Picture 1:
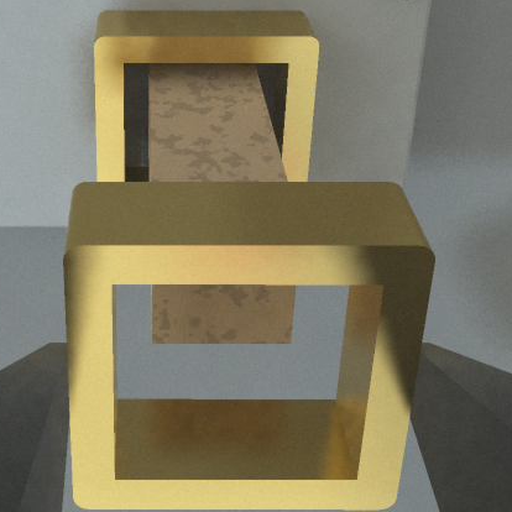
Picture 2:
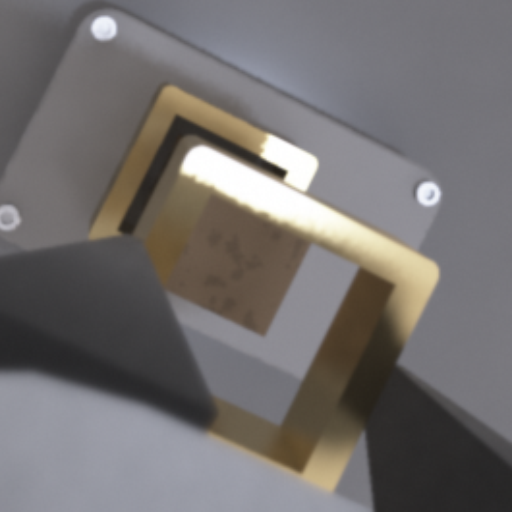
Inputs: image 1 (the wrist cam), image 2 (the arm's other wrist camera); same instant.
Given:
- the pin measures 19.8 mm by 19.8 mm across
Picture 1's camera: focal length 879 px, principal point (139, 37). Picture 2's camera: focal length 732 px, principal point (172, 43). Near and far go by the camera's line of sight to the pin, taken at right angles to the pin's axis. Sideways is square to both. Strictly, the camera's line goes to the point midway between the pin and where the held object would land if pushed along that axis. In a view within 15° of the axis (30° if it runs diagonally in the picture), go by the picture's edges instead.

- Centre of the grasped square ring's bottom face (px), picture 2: (239, 301)
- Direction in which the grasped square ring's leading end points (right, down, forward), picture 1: [0.00, -0.40, 0.92]
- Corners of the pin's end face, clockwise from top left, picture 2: (213, 179), (317, 230), (264, 337), (159, 287)
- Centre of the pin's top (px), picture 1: (224, 287)
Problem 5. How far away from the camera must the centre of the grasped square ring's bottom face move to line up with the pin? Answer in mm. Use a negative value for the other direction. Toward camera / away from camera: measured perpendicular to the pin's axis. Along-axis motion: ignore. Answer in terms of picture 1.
3.9
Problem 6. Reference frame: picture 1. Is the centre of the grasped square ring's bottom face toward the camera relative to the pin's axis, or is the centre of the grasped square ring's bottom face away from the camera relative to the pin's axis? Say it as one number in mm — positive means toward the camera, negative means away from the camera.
3.9
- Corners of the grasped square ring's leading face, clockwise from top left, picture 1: (71, 180), (405, 180), (370, 427), (80, 427)
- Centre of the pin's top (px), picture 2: (239, 258)
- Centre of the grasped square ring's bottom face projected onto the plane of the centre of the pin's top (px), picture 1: (224, 264)
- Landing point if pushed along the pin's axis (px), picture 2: (229, 280)
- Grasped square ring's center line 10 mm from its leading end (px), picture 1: (239, 371)
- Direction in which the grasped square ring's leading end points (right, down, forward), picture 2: [-0.10, -0.02, 1.00]
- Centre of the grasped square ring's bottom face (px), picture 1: (231, 312)
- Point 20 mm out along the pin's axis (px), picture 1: (239, 400)
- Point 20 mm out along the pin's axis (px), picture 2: (266, 303)
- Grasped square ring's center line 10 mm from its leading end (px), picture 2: (253, 328)
